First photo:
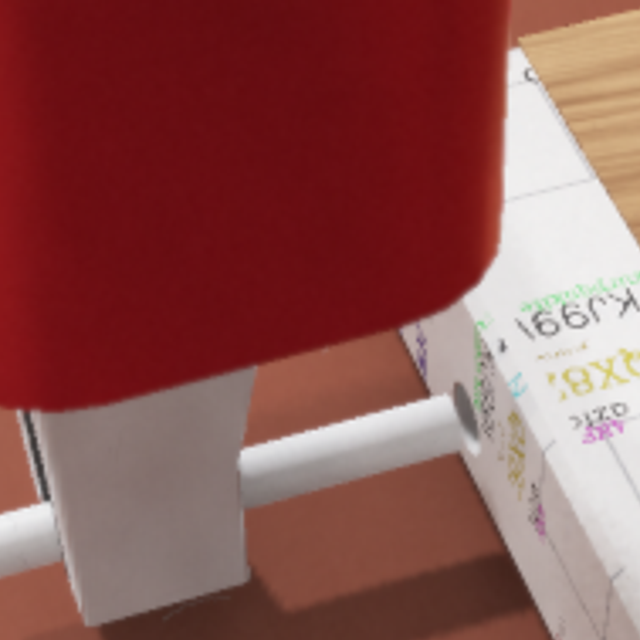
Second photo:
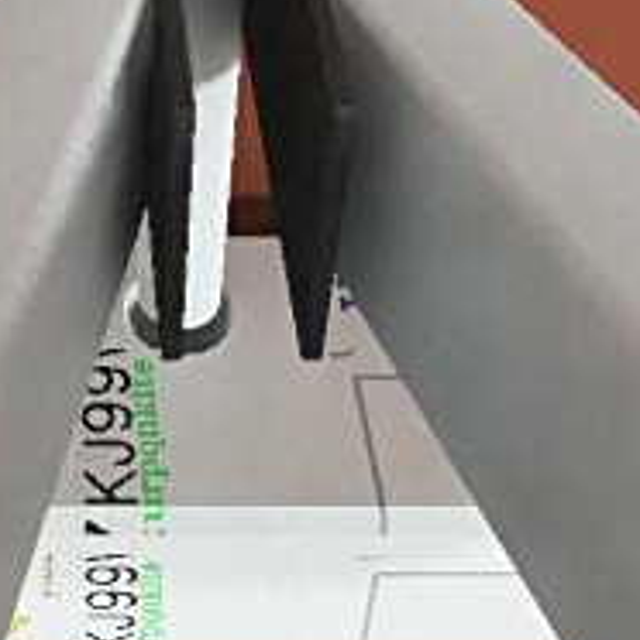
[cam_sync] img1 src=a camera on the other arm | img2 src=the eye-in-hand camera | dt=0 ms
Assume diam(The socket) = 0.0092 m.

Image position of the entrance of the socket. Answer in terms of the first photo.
(466, 418)
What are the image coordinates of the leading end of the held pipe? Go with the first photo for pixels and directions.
(451, 422)
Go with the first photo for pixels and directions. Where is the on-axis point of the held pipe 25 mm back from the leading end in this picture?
(271, 472)
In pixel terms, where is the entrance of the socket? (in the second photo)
(177, 310)
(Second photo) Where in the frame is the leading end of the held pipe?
(178, 294)
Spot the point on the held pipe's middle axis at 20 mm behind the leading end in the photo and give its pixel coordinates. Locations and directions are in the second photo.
(187, 138)
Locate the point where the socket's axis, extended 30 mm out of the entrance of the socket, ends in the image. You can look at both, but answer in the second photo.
(191, 70)
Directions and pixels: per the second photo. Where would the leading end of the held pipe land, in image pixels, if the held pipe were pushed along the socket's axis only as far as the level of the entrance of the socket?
(177, 309)
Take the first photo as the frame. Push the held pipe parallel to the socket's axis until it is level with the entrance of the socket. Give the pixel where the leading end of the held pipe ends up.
(466, 419)
